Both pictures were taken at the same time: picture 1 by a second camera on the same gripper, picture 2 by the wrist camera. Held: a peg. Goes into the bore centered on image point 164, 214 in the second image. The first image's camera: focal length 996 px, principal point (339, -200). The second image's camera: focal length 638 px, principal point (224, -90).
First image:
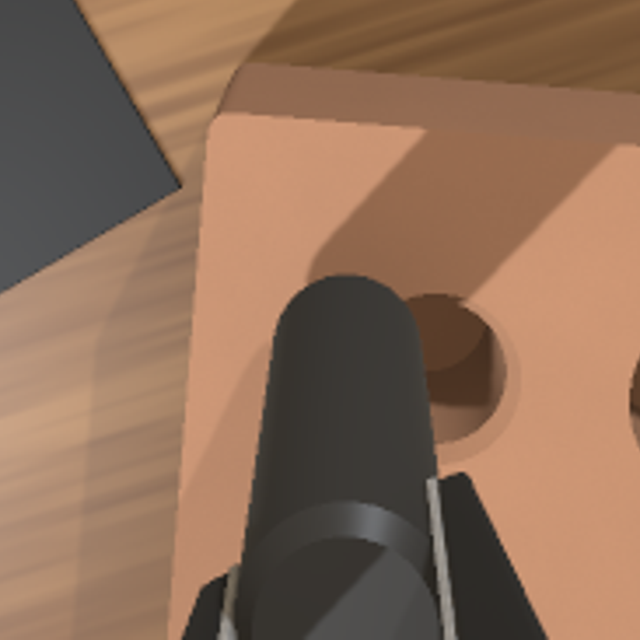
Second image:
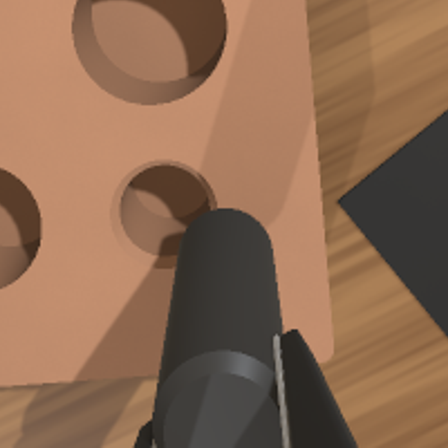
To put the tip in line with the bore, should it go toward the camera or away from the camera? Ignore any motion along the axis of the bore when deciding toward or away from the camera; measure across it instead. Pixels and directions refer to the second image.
toward

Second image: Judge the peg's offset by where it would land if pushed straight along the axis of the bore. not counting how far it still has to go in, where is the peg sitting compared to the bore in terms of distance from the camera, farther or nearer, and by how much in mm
farther, 4.4 mm

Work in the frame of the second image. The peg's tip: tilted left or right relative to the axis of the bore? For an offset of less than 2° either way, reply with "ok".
ok

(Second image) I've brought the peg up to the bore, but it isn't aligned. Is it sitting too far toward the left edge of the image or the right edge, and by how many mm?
The right edge, 15.8 mm

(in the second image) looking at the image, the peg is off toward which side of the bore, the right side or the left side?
the right side
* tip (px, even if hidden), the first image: (346, 342)
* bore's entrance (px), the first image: (436, 379)
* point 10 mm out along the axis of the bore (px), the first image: (442, 417)
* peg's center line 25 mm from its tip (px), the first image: (346, 446)
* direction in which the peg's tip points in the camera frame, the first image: [0.01, 0.02, 1.00]
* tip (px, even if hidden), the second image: (225, 251)
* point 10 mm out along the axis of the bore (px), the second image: (159, 234)
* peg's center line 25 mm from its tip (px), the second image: (224, 316)
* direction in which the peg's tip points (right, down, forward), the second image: [0.01, 0.02, 1.00]
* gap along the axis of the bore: 5.5 mm
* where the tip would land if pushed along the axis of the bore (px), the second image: (225, 240)
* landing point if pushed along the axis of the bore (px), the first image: (346, 323)
